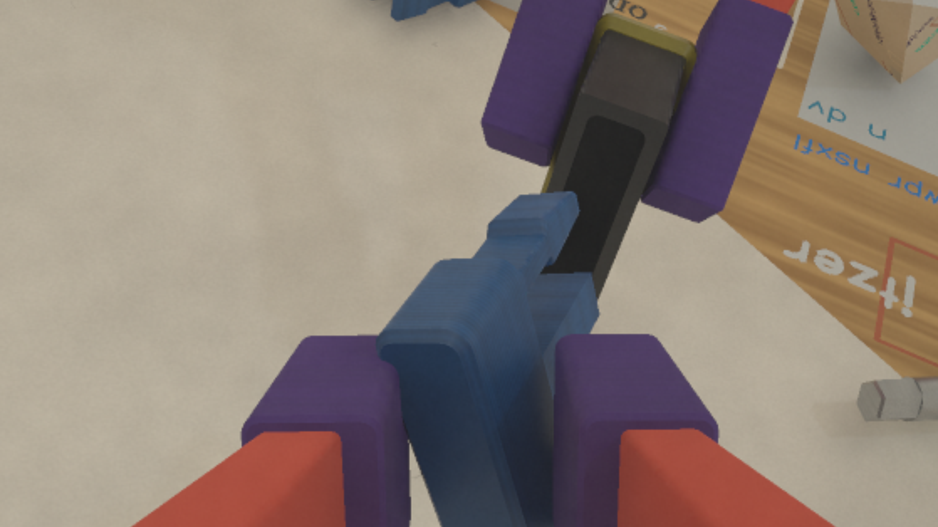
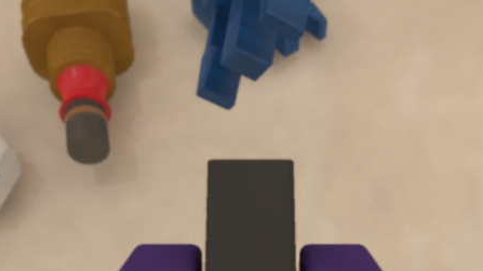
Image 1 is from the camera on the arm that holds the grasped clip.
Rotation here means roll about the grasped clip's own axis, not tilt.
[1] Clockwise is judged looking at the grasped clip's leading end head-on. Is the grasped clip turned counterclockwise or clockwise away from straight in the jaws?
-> Clockwise

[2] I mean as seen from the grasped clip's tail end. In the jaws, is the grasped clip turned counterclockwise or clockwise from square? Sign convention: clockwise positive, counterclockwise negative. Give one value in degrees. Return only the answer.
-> -15

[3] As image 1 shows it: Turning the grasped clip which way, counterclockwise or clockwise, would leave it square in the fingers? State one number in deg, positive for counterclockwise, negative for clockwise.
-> -15

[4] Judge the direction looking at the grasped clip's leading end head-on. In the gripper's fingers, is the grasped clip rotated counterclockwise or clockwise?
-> Clockwise
